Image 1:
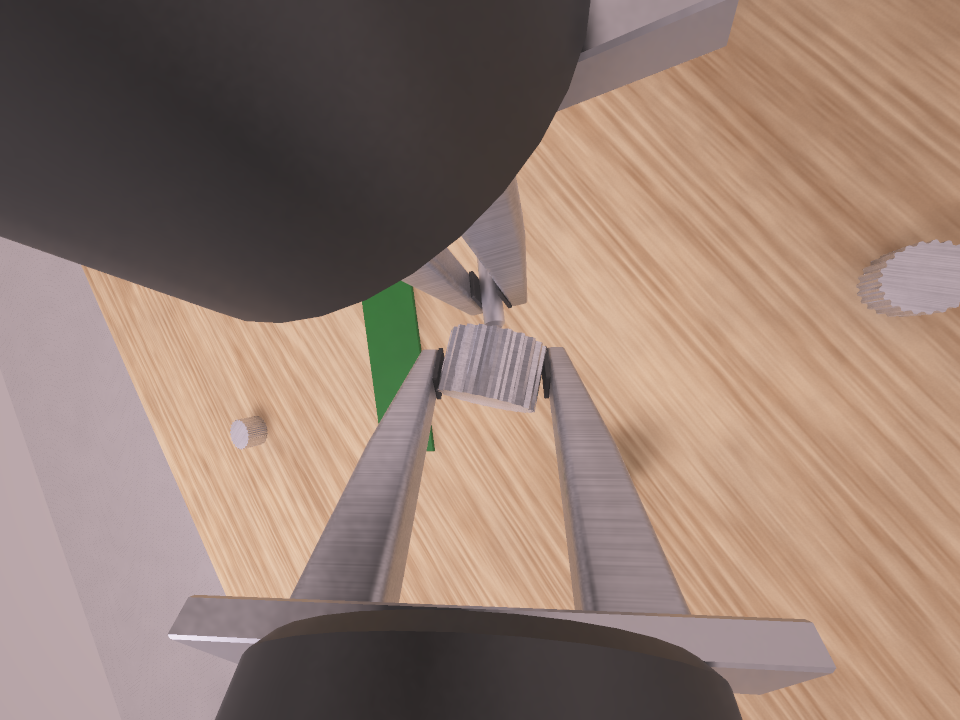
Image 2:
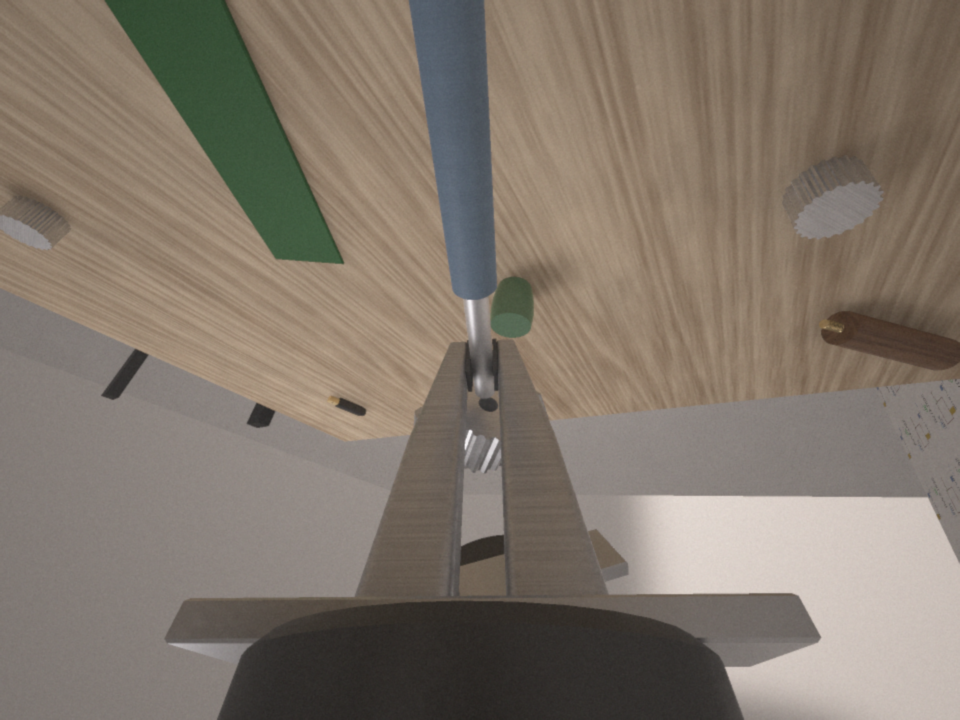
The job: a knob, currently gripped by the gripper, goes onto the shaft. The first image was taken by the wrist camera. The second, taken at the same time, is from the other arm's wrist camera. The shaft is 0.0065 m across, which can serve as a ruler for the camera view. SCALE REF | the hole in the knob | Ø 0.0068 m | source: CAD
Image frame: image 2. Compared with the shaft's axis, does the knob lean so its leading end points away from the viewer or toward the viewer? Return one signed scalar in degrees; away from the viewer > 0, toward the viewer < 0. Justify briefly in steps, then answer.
Leading end at (488, 404)
10 mm back along its center line: (481, 422)
If it were straight, that would be at (490, 421)
The difference has a component of 1.4 px toward the viewer
At about 2.35 px/mm, that's 1.4 / 2.35 = 0.6 mm
Its back end leans asin(0.6 / 10) = 3° that way, so its leading end points away from the viewer
So: 3
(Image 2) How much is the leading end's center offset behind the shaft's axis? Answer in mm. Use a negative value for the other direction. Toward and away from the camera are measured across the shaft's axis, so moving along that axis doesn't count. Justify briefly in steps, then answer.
Image 2: leading end at (488, 404), shaft at (485, 392)
Image 1: leading end at (498, 341), shaft at (495, 327)
Let g be the gap along the axis, d the offset away from image 2's camera, and s the offset to the right in image 2
s ≈ 0.7 mm
In image 2 it looks 3.8 mm out along the axis: 0.64 g - 0.77 d = 3.8
In image 1 it looks 4.2 mm out along the axis: 0.95 g + 0.31 d - 0.06 s = 4.2
Solving: g = 4.8 mm, d = -1.0 mm
So: -1.0
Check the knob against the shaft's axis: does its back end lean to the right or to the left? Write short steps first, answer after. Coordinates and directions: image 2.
Leading end at (488, 404)
10 mm back along its center line: (481, 422)
If it were straight, that would be at (490, 421)
The difference has a component of 8.8 px to the left
At about 2.83 px/mm, that's 8.8 / 2.83 = 3.1 mm
Its back end leans asin(3.1 / 10) = 18° that way, so its leading end points to the right
So: left
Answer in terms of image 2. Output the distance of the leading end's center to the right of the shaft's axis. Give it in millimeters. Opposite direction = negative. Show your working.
Leading end at (488, 404), shaft at (485, 392)
Gap along the axis ≈ 4.8 mm
Pushed straight on, it lands at (487, 395)
Its miss has a component of 2.3 px to the right
Scale that way ≈ 3.06 px/mm
Offset = 2.3 / 3.06 = 0.8 mm
So: 0.8
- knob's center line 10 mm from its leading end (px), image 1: (491, 372)
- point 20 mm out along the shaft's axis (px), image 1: (502, 391)
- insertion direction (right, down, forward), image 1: [-0.10, -0.97, 0.22]
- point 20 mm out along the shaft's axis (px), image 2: (488, 427)
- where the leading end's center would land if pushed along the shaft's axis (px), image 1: (496, 326)
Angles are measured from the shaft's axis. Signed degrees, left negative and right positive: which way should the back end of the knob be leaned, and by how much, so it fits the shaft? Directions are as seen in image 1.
+19°
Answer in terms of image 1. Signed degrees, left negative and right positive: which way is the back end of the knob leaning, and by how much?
-19°
